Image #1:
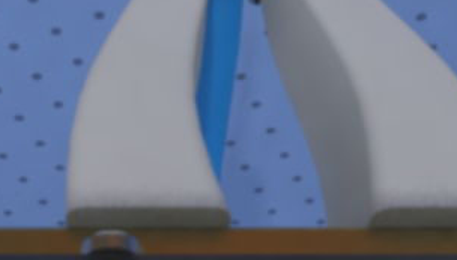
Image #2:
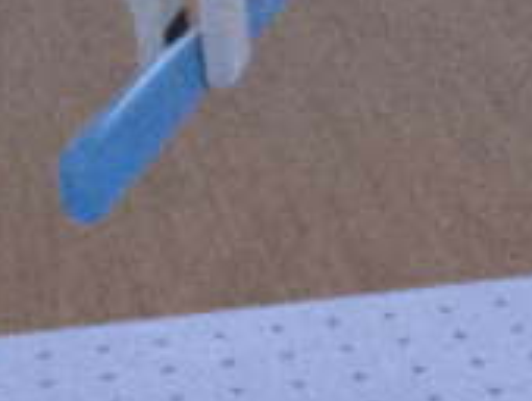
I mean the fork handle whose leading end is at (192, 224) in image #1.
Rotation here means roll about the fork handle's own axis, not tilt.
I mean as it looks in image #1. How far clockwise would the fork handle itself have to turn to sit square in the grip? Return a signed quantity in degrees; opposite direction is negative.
-7
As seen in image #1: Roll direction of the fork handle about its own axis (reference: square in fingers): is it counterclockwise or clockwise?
Clockwise
